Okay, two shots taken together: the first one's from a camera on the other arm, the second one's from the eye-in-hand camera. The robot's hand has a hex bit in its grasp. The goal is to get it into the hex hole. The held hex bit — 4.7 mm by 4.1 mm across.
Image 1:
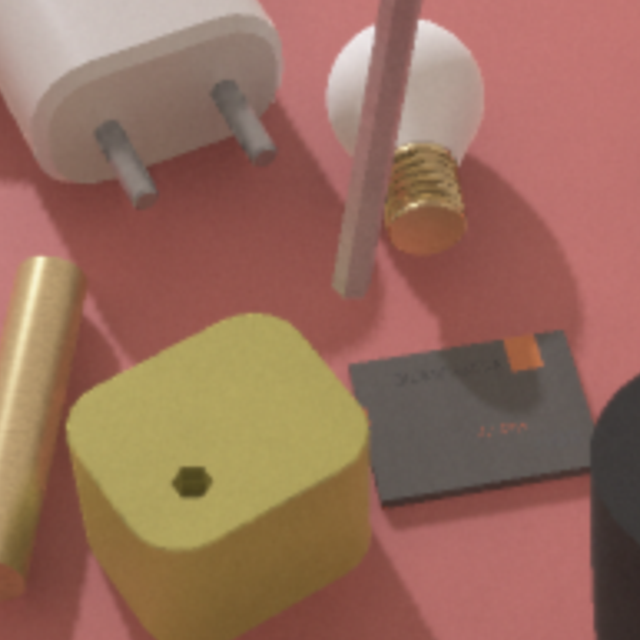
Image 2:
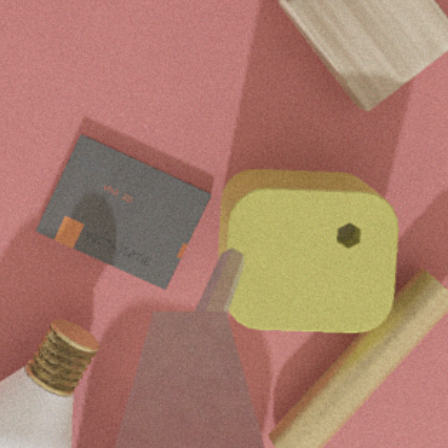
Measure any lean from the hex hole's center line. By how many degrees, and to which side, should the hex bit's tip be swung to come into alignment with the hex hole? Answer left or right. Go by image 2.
10 degrees, left
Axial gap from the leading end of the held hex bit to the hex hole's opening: 20.5 mm
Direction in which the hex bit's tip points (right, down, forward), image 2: [0.14, -0.11, 0.98]
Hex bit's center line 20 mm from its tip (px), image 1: x=372, y=166
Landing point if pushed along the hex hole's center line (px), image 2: x=225, y=234
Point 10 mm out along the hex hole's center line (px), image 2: x=358, y=247
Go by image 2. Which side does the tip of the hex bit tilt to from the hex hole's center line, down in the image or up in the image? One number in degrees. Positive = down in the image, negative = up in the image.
0
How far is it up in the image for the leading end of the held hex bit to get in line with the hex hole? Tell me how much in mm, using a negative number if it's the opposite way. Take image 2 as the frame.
-0.3
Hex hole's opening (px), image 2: x=348, y=235
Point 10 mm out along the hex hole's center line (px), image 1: x=186, y=435
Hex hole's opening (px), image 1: x=192, y=482
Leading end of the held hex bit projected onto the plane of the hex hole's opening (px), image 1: x=352, y=388
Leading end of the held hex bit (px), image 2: x=232, y=260
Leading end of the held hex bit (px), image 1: x=350, y=288
